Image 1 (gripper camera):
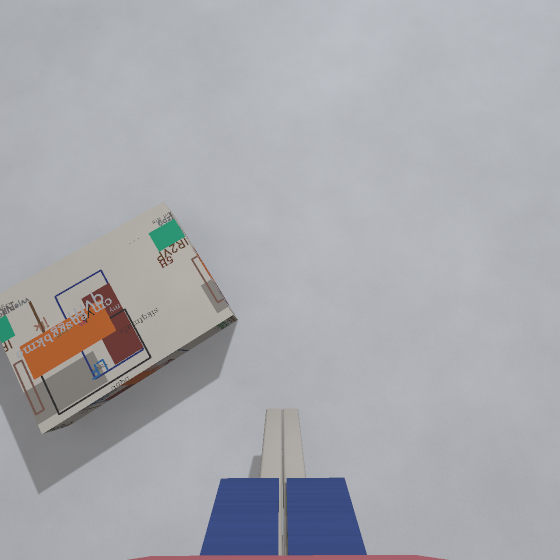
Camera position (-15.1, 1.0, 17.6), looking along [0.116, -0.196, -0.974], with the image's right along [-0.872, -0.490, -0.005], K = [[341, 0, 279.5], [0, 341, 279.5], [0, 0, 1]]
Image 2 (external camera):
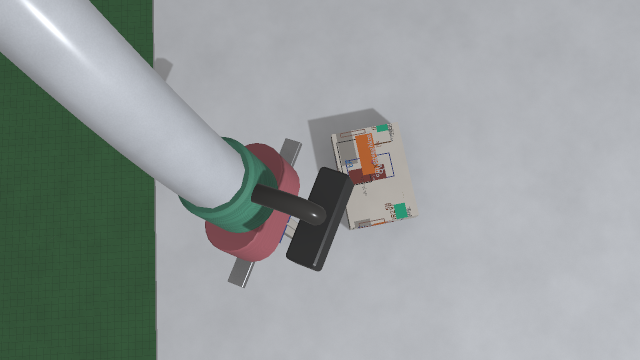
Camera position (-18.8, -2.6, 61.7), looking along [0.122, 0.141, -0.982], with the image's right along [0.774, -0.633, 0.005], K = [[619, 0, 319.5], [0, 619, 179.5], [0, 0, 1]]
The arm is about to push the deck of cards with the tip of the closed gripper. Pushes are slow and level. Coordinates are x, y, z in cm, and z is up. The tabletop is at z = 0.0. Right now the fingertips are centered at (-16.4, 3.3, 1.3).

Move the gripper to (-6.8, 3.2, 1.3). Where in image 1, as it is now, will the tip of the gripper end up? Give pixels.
(109, 313)

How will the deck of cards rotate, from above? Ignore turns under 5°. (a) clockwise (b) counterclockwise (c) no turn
c

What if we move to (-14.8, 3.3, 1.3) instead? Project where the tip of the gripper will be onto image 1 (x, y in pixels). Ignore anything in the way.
(252, 402)

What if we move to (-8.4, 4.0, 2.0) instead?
(121, 343)
